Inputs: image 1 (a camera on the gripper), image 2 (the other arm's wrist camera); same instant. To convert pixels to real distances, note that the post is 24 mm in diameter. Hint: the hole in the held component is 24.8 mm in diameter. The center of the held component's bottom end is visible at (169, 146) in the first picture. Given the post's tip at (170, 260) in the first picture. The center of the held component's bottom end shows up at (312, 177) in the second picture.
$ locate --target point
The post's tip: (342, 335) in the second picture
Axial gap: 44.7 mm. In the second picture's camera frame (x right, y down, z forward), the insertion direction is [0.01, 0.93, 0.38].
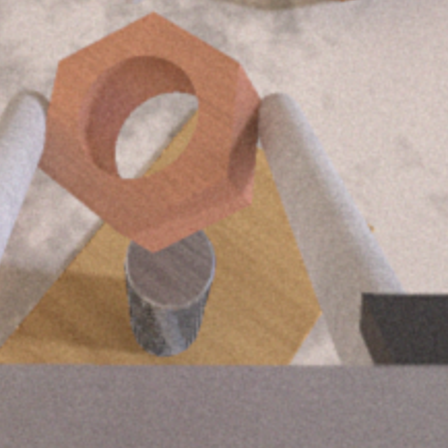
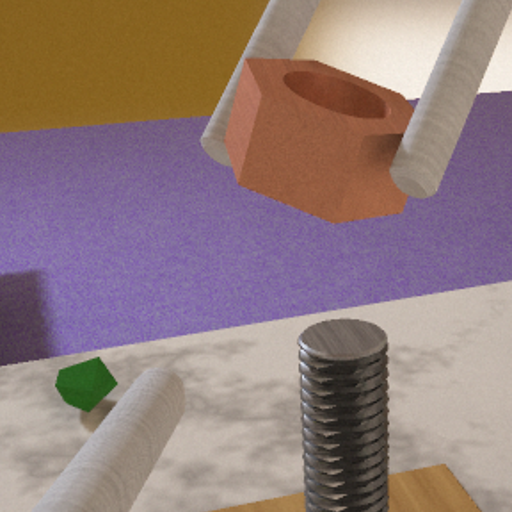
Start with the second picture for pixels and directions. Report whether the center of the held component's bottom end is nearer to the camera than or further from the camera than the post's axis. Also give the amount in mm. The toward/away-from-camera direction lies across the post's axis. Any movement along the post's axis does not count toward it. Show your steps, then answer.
The second picture: bottom at (312, 177), post at (342, 335)
The first picture: bottom at (169, 146), post at (170, 260)
Let g be the gap along the axis, d the offset away from the second picture's camera, and s the offset to the right in the second picture
s ≈ -6.4 mm
In the second picture it looks 36.2 mm out along the axis: 0.91 g + 0.42 d + 0.01 s = 36.2
In the first picture it looks 23.2 mm out along the axis: 0.26 g - 0.72 d - 0.64 s = 23.2
Solving: g = 44.7 mm, d = -10.4 mm
Final answer: 10.4 mm nearer
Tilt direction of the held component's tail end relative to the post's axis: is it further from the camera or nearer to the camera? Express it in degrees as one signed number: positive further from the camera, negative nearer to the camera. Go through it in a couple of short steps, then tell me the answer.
If it were straight, the held component would be seen about 75° from end-on
It's seen about 68° from end-on
Its tail end leans 75 - 68 = 7° nearer to the camera, so its bottom points further from the camera
Final answer: -7
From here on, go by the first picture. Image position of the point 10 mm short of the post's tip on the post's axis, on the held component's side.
(171, 249)
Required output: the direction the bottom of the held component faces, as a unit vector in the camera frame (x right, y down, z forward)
[0.31, 0.43, 0.85]
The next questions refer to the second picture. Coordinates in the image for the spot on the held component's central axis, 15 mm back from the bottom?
(330, 117)
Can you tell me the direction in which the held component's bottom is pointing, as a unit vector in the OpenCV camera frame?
[-0.31, 0.83, 0.47]
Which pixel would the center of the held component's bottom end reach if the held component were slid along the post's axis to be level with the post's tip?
(318, 354)
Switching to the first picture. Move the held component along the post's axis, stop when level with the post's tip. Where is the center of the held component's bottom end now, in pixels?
(165, 213)
